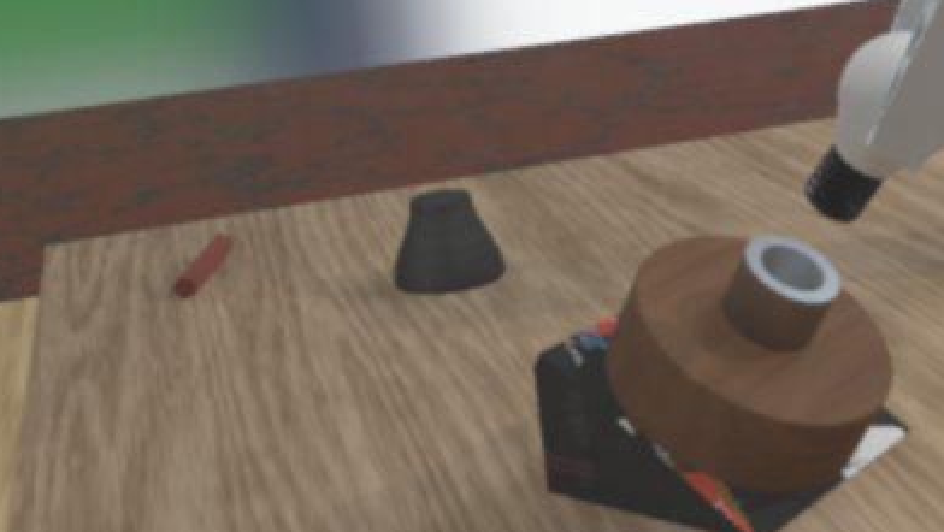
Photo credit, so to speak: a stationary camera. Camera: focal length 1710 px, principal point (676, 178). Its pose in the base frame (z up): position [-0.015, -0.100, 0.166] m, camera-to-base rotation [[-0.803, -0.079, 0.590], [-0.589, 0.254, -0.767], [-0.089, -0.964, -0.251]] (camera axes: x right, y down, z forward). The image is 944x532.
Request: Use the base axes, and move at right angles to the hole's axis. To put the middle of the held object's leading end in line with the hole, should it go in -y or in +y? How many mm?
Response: -y, 0.4 mm
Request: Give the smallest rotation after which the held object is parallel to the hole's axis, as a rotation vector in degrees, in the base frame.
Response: [-3, 6, -2]
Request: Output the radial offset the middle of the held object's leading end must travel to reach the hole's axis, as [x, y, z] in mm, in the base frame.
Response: [0.8, -0.4, 0.5]
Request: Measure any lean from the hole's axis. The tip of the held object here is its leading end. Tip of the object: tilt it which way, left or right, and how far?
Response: 7° to the right
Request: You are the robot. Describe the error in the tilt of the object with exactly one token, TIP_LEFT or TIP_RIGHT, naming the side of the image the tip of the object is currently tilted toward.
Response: TIP_LEFT
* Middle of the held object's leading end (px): (830, 202)
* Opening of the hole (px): (792, 268)
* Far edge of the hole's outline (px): (801, 251)
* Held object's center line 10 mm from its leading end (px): (853, 169)
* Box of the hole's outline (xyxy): [760, 245, 825, 291]
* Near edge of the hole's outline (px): (784, 285)
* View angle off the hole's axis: 57°
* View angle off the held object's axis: 61°
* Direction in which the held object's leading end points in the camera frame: [-0.45, 0.72, 0.52]
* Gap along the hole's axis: 19.7 mm
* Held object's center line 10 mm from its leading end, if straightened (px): (848, 166)
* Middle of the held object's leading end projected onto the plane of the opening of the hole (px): (795, 271)
